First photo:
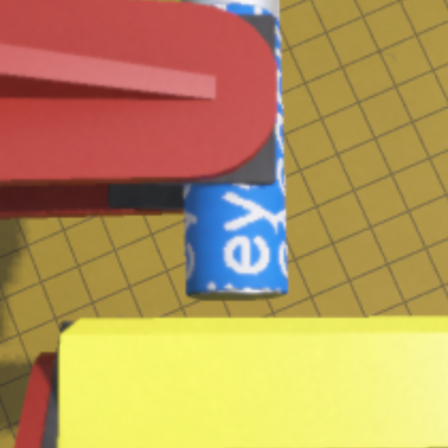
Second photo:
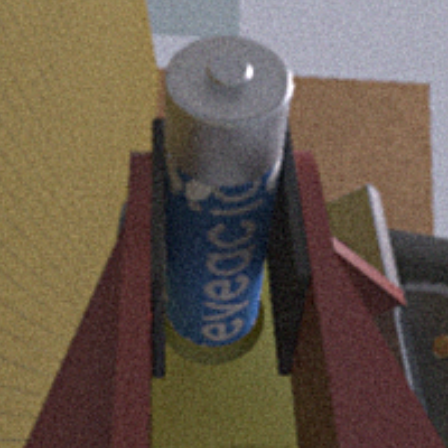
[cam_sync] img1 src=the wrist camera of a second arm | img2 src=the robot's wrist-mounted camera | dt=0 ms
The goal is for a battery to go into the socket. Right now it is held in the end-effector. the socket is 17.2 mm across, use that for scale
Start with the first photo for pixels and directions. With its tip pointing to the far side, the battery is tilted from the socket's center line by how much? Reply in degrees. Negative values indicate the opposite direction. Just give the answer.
0
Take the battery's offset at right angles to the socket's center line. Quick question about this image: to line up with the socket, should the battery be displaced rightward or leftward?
It should be displaced rightward.
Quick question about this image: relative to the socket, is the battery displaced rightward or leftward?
It's displaced leftward.
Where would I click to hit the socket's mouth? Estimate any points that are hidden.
[242, 325]
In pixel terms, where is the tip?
[236, 296]
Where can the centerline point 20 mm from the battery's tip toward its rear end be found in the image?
[233, 156]
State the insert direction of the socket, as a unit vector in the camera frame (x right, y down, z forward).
[0.01, 1.00, -0.09]
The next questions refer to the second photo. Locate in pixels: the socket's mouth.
[210, 313]
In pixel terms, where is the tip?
[211, 304]
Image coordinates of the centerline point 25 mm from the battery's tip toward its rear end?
[218, 208]
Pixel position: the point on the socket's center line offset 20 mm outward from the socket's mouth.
[215, 240]
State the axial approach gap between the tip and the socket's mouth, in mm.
4.1
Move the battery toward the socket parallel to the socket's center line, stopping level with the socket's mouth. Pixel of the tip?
[210, 317]
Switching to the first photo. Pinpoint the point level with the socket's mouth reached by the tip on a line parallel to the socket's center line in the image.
[237, 325]
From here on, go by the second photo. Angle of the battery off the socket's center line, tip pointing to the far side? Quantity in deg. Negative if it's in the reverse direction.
1
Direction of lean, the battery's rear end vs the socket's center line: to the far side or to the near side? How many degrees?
1° to the near side
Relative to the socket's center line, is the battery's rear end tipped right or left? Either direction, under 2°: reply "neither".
neither
